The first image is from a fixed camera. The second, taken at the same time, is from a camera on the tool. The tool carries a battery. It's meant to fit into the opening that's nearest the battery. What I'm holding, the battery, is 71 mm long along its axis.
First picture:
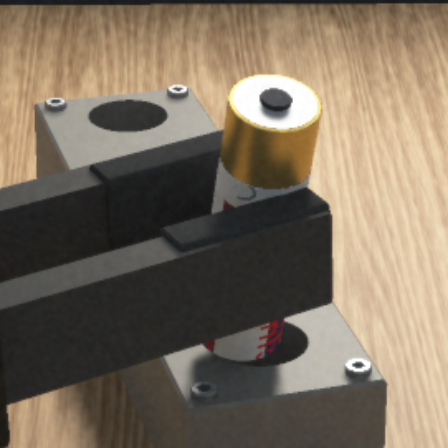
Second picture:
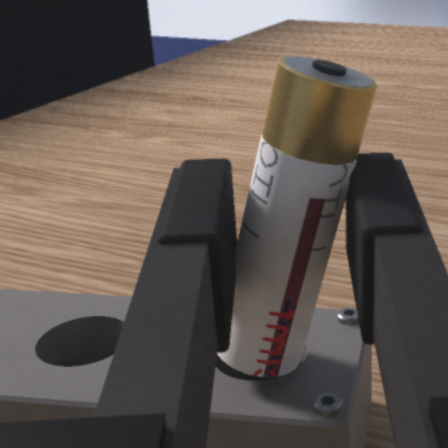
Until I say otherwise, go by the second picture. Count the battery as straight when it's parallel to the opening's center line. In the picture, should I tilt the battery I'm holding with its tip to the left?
No
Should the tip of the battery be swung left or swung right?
It should be swung right.
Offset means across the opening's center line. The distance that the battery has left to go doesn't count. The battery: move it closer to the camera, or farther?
Farther
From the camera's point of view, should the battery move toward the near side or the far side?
Toward the far side.
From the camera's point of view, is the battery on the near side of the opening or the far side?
The near side.
